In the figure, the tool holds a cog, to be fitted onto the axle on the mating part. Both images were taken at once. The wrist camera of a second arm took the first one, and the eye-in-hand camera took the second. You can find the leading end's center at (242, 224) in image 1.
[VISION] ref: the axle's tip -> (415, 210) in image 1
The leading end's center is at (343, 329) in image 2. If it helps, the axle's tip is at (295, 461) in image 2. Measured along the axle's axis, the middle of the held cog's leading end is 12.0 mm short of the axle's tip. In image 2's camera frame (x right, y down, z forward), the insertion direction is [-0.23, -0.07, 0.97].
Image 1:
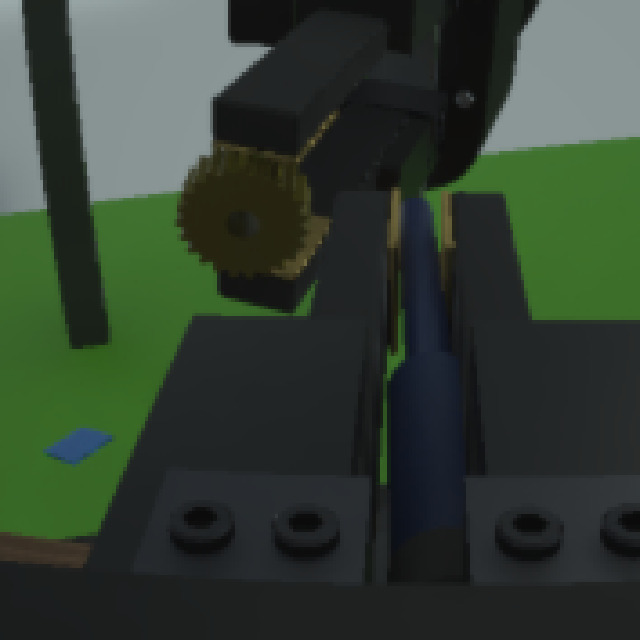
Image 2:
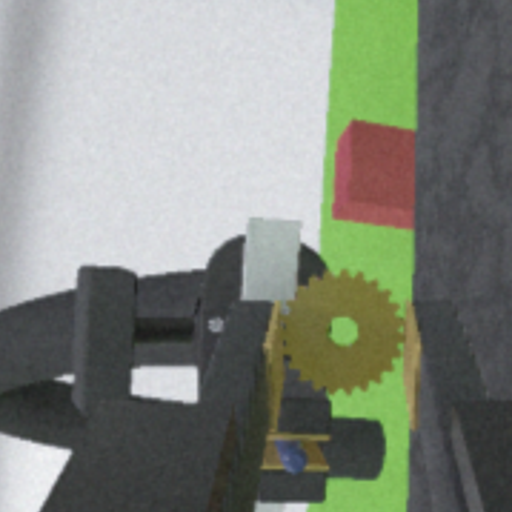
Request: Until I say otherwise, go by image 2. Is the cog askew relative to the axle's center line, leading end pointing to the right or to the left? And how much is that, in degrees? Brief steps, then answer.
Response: Leading end at (343, 329)
10 mm back along its center line: (342, 332)
If it were straight, that would be at (352, 334)
The difference has a component of 10.1 px to the left
At about 4.86 px/mm, that's 10.1 / 4.86 = 2.1 mm
Its tail end leans asin(2.1 / 10) = 12° that way, so its leading end points to the right
=> right, 12 degrees

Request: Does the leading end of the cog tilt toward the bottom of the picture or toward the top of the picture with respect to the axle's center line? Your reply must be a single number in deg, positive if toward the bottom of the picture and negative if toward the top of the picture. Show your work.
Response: Leading end at (343, 329)
10 mm back along its center line: (342, 332)
If it were straight, that would be at (352, 334)
The difference has a component of 1.7 px toward the top of the picture
At about 4.92 px/mm, that's 1.7 / 4.92 = 0.3 mm
Its tail end leans asin(0.3 / 10) = 2° that way, so its leading end points toward the bottom of the picture
=> 2

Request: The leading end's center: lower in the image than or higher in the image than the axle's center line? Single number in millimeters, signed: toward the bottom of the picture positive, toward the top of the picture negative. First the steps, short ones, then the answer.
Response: Leading end at (343, 329), axle at (295, 461)
Gap along the axis ≈ 12.0 mm
Pushed straight on, it lands at (334, 325)
Its miss has a component of 135.6 px toward the top of the picture
Scale that way ≈ 4.25 px/mm
Offset = 135.6 / 4.25 = 31.9 mm
=> -31.9

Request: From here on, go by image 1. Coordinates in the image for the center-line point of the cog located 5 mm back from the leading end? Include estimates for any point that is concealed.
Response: (244, 210)

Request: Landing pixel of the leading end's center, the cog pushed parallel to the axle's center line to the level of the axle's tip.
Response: (234, 249)

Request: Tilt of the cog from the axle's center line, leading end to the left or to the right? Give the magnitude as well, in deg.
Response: right, 3 degrees

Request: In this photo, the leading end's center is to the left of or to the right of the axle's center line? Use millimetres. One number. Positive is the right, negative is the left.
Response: -31.0
